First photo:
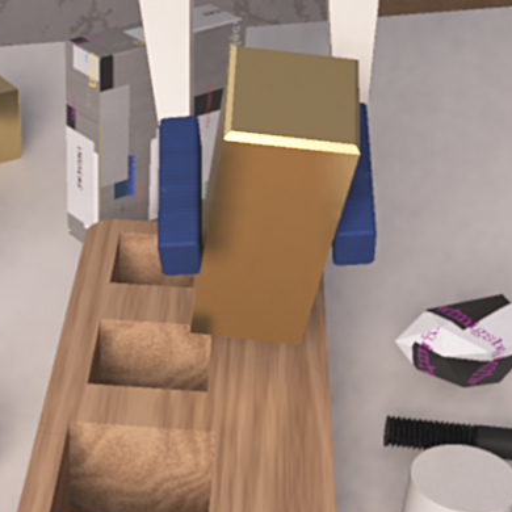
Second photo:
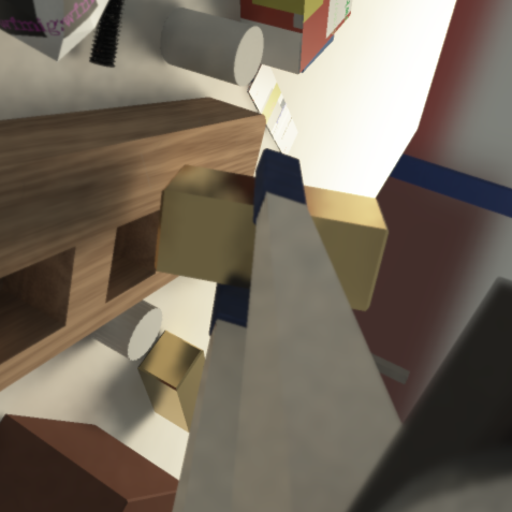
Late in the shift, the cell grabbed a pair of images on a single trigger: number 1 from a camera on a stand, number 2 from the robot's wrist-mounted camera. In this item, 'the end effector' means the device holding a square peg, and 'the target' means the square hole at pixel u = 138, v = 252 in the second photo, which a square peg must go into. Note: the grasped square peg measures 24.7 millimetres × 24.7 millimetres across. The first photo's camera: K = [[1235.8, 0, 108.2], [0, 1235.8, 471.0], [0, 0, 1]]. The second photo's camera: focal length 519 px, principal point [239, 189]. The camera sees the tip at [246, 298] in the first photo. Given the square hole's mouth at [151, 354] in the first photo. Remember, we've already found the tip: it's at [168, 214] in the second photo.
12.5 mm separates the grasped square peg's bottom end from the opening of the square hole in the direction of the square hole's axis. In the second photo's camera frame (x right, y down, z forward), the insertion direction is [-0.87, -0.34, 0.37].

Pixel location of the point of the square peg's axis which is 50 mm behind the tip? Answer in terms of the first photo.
[284, 136]

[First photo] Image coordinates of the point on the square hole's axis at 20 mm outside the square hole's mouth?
[154, 278]

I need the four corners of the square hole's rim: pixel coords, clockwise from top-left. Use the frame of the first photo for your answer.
[100, 318], [212, 326], [207, 392], [87, 383]

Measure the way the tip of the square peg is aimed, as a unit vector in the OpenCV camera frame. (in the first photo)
[-0.05, 0.50, 0.86]

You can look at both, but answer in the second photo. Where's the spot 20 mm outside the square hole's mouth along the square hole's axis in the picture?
[188, 277]

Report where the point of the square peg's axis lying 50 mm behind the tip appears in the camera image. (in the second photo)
[336, 245]

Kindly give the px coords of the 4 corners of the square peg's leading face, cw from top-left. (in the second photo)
[181, 167], [174, 234], [154, 265], [161, 191]

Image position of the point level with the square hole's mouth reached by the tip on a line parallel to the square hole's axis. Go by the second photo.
[134, 199]

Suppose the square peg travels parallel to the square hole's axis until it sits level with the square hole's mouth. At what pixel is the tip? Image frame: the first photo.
[242, 343]

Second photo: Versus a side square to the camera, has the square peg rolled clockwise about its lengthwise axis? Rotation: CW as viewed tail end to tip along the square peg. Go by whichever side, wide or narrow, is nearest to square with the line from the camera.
No

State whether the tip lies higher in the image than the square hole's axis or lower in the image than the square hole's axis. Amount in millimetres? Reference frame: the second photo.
Higher, 14.6 mm

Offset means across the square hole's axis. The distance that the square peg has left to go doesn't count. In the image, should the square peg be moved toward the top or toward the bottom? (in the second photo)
Bottom

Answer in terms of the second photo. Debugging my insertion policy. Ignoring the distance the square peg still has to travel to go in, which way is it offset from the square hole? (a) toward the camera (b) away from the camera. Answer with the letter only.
a

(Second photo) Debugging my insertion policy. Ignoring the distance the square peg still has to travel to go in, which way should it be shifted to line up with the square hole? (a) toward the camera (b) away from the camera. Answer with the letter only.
b

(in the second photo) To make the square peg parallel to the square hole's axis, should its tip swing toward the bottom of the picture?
No

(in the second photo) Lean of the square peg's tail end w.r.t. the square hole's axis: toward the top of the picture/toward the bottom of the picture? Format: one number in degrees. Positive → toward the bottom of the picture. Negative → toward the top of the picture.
-14

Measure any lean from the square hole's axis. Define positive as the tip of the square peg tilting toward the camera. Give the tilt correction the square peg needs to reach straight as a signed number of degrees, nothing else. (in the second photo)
-15

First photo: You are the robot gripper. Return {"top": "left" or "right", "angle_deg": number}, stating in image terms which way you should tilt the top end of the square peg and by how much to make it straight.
{"top": "left", "angle_deg": 4}

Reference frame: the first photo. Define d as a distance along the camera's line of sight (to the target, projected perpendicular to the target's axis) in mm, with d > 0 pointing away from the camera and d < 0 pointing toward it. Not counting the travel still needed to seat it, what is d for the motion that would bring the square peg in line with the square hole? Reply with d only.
-6.3

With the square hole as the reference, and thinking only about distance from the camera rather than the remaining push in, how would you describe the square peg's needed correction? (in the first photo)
Closer to the camera
